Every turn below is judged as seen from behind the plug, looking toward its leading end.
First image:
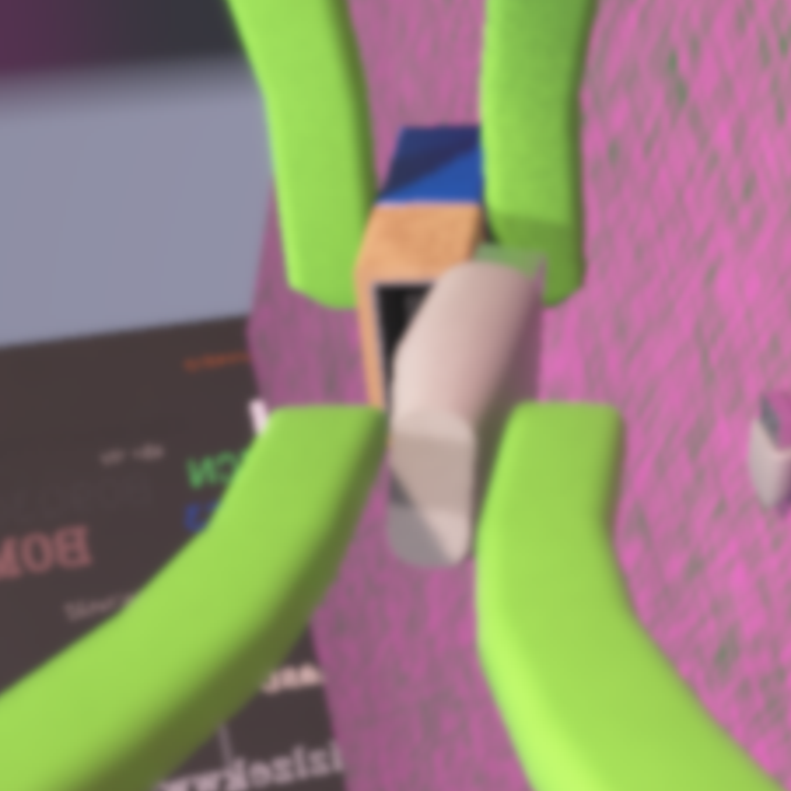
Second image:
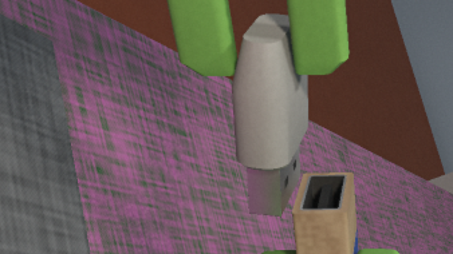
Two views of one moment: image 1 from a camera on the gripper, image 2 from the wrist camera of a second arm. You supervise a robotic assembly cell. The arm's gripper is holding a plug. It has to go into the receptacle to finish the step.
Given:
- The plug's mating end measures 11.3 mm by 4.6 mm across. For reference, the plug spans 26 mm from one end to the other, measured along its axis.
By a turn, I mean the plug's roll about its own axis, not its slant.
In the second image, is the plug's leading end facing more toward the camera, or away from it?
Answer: away
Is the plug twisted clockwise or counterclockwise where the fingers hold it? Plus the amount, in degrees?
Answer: 7° clockwise
